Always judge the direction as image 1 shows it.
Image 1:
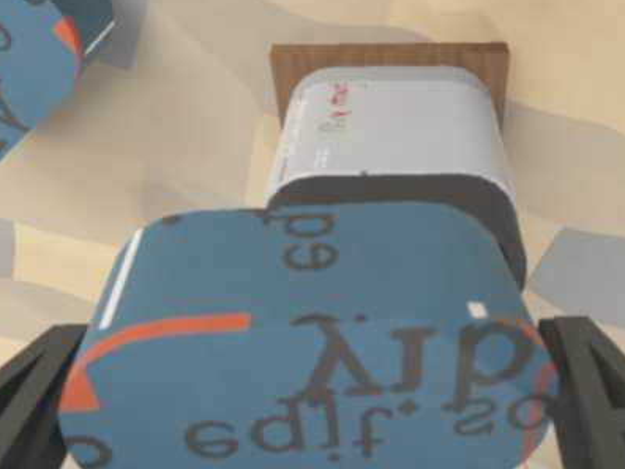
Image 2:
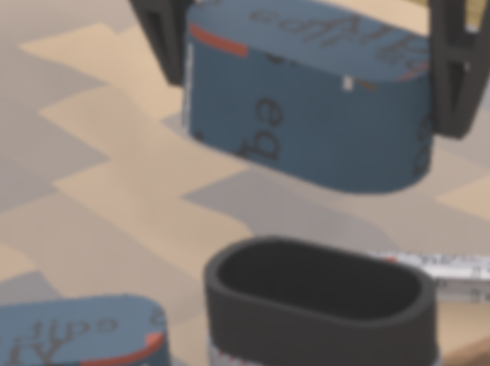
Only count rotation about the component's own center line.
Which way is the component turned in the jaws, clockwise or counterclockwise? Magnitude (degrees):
clockwise, 2 deg

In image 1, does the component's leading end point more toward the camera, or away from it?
away
